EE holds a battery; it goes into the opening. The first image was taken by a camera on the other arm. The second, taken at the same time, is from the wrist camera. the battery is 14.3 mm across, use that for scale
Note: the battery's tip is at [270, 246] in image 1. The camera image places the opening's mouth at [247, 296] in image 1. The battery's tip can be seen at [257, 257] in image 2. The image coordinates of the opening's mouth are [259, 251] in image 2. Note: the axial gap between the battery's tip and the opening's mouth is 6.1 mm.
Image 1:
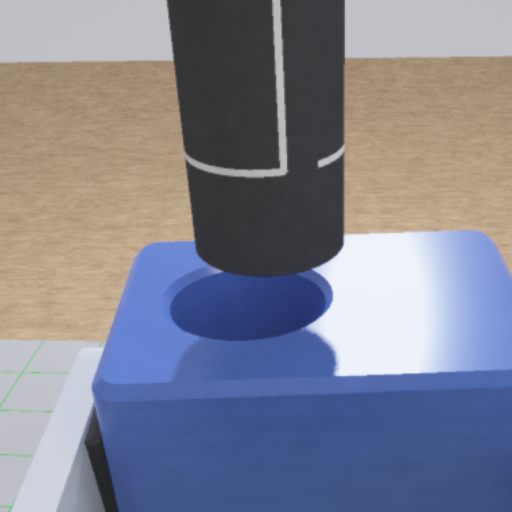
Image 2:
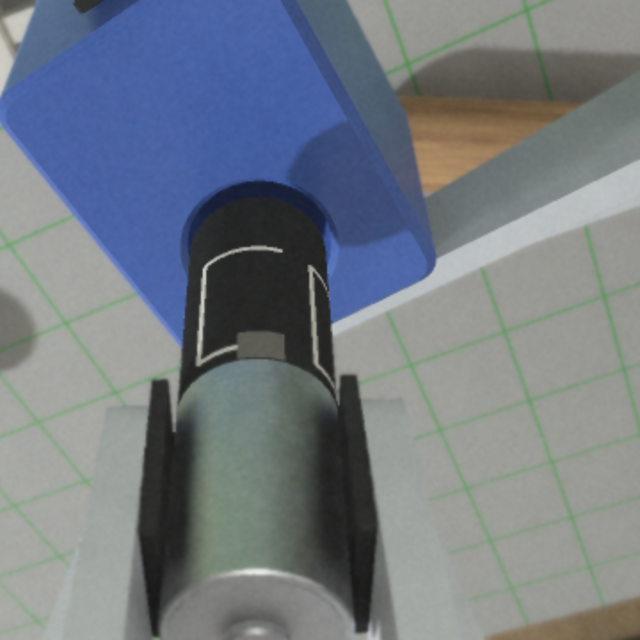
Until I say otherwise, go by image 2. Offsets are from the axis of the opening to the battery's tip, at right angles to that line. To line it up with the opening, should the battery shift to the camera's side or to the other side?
the other side
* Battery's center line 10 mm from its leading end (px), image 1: [264, 141]
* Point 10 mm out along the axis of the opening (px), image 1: [240, 202]
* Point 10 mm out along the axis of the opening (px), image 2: [259, 303]
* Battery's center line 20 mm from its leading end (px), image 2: [257, 377]
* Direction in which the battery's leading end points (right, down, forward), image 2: [0.02, -0.73, 0.69]
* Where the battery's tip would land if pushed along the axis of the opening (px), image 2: [258, 226]
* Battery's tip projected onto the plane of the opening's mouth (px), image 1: [273, 302]
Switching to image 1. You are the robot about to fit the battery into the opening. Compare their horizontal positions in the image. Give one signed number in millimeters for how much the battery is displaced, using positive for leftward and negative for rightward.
-2.6 mm
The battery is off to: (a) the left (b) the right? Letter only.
b
